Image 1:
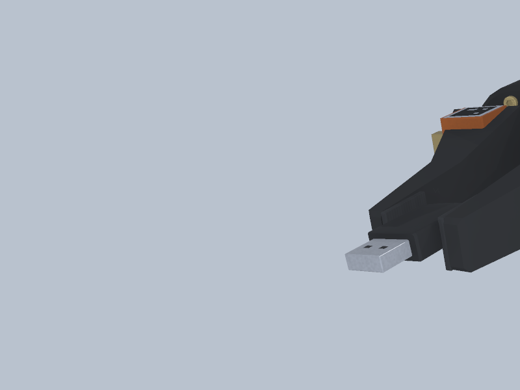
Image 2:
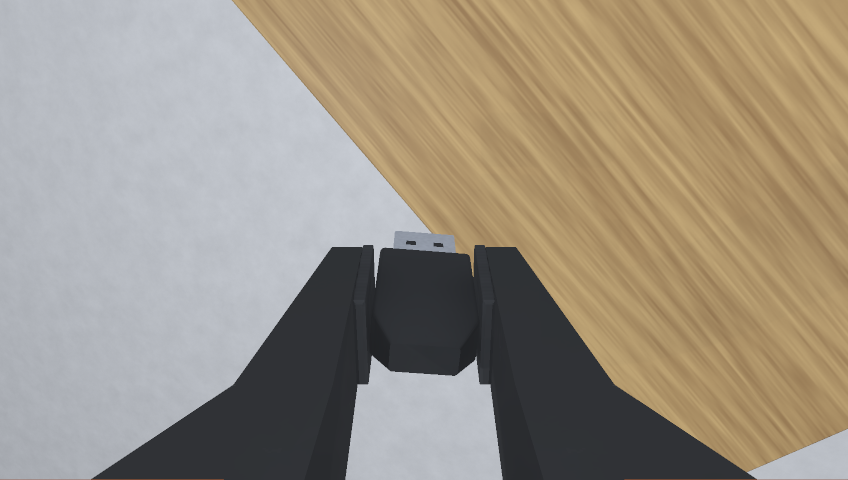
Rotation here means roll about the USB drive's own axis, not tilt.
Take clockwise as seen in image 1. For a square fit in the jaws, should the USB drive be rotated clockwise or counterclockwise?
Clockwise
